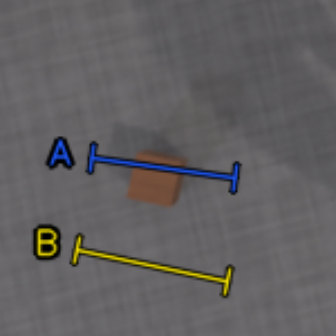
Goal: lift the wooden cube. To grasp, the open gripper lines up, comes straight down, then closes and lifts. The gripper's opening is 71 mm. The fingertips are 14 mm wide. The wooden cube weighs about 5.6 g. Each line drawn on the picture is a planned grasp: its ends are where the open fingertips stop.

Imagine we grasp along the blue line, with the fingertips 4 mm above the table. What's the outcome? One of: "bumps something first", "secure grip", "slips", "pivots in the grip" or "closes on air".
secure grip
